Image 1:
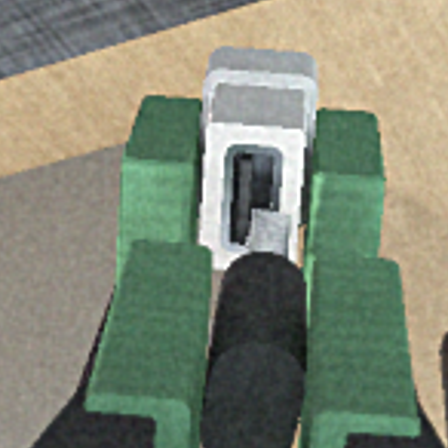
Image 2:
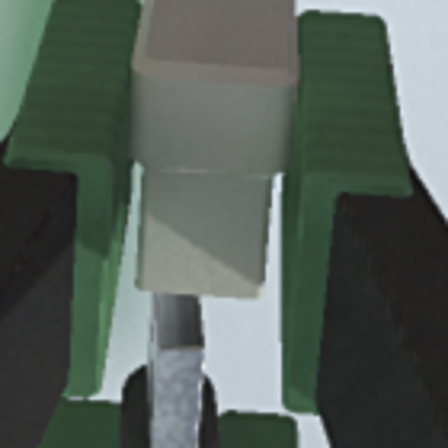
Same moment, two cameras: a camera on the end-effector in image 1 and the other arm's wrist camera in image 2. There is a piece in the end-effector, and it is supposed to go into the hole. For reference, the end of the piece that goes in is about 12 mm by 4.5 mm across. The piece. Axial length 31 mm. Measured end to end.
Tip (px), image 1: x=262, y=254
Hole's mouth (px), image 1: x=251, y=199
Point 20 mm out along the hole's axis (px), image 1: x=242, y=283
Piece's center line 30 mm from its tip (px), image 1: x=252, y=405
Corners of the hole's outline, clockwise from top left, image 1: x=234, y=151, x=274, y=154, x=267, y=246, x=228, y=243
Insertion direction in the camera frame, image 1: [0.03, -0.24, 0.97]
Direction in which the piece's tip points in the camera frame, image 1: [0.03, -0.24, 0.97]
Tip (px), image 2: x=178, y=304
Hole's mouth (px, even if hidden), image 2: x=203, y=230
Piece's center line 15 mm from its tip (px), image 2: x=168, y=434
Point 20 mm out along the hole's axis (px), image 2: x=191, y=400
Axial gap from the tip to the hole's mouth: 5.2 mm
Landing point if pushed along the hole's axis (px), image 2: x=181, y=258
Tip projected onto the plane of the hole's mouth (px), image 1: x=264, y=234

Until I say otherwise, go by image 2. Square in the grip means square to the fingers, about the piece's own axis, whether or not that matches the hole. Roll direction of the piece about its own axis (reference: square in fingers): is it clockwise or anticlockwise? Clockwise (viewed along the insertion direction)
Clockwise

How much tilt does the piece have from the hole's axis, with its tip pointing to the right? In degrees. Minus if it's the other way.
0

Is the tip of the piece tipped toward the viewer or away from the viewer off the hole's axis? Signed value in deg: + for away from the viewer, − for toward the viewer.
0

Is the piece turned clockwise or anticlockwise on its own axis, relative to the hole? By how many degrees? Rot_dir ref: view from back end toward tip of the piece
Clockwise, 7°

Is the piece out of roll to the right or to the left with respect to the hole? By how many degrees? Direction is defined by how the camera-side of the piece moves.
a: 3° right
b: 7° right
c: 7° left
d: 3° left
b

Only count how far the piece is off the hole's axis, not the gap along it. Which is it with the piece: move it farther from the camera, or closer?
Move it farther from the camera, 4.5 mm.

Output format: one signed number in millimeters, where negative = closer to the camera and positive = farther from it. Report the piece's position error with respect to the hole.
-4.5
